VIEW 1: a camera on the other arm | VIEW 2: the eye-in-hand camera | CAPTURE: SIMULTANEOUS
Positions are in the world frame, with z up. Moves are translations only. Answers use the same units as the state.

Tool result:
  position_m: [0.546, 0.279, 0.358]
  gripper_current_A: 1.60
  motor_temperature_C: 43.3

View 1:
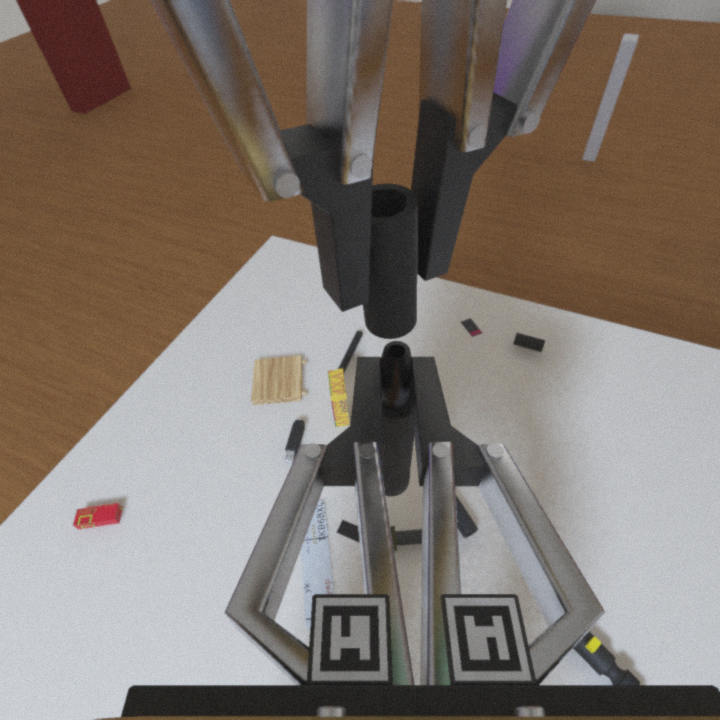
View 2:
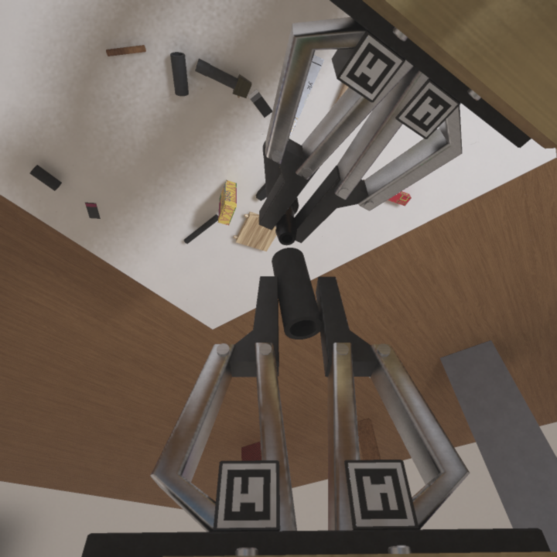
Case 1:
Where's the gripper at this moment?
[0.546, 0.279, 0.358]
